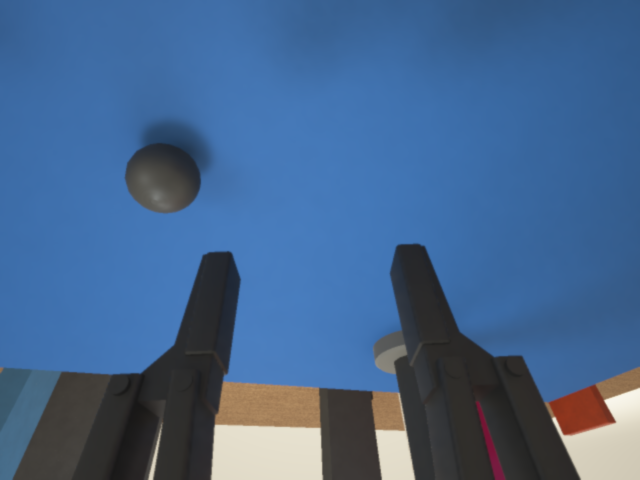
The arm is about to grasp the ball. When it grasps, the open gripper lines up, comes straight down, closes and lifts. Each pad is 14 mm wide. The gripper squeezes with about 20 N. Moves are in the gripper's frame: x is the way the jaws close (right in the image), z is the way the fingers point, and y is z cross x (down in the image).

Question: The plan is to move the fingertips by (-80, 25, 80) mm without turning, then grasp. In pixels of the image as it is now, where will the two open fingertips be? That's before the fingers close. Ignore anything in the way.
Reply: (115, 182) and (213, 178)

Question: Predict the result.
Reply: It's held firmly, and lifts cleanly.

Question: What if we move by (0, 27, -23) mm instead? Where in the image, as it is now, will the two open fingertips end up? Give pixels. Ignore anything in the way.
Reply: (244, 362) and (392, 355)

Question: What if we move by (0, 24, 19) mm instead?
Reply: (253, 264) and (376, 259)
